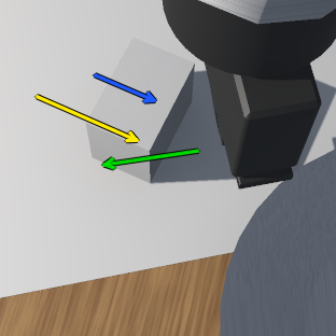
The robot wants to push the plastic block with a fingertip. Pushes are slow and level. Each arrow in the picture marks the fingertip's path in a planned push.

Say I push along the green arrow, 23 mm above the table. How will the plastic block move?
It slides, and turns clockwise by about 40° (seen from above).
